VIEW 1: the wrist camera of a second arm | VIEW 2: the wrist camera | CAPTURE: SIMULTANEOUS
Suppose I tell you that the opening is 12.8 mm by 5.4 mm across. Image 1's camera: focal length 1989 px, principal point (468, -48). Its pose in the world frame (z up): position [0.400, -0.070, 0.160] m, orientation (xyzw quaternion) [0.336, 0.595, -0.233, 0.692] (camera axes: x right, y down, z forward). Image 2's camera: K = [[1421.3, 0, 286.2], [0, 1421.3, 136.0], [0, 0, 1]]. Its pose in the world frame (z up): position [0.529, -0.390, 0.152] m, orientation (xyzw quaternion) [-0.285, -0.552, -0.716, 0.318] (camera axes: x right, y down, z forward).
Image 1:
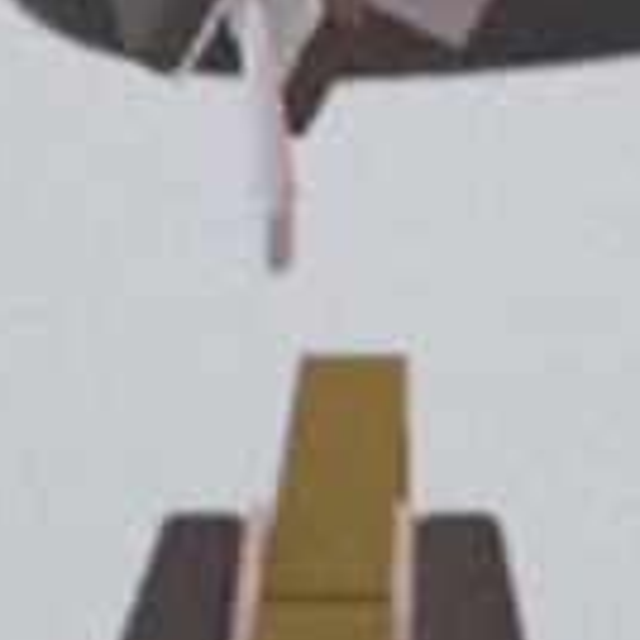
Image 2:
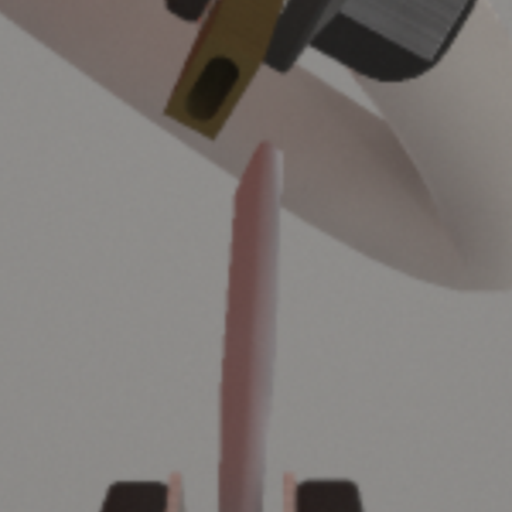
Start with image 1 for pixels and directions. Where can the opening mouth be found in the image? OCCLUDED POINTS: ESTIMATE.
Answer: (355, 440)
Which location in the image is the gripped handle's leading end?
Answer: (278, 241)
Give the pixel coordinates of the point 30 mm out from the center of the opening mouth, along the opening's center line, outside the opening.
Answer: (372, 292)
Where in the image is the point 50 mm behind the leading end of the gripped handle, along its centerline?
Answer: (257, 66)
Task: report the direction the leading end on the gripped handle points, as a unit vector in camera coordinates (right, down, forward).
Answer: [0.14, 0.29, -0.95]
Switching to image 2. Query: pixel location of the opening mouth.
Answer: (211, 89)
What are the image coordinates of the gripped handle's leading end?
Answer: (258, 159)
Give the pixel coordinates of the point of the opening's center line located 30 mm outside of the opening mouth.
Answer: (169, 196)
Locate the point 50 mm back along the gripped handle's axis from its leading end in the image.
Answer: (245, 420)
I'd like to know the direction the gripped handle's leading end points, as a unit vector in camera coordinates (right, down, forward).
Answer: [0.01, -0.57, 0.82]
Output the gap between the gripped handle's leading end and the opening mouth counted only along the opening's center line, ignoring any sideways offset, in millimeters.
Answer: 23.7 mm
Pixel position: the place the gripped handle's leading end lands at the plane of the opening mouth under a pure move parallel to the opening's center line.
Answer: (284, 76)
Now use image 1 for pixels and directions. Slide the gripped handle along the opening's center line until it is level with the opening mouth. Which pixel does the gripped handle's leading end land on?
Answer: (253, 353)
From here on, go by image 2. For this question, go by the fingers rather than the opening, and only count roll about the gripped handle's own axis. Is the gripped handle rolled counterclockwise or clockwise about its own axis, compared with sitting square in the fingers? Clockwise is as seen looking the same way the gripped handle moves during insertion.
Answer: clockwise
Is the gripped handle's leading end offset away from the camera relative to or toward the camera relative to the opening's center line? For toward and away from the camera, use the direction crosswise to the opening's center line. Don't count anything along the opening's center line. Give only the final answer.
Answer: toward
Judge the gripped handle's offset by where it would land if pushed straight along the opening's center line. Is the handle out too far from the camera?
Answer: No
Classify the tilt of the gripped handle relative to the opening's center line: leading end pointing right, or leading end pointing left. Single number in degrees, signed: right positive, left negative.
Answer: -8
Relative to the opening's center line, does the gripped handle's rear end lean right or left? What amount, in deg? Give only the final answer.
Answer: right, 8°
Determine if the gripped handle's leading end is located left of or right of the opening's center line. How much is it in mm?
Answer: right, 10.0 mm
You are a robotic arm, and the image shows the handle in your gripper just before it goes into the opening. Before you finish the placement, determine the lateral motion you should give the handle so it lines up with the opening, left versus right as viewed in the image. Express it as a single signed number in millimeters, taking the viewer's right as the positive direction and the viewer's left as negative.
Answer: -10.0 mm
